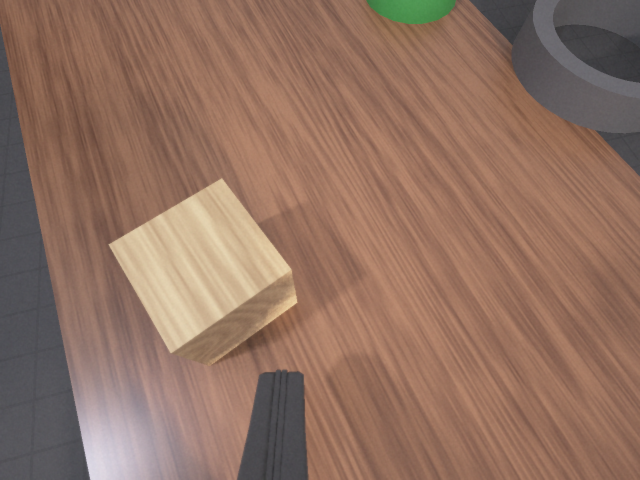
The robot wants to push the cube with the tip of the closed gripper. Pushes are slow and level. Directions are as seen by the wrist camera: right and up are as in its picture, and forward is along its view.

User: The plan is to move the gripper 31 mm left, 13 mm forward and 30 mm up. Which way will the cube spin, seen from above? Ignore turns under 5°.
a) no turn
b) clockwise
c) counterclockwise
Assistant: b
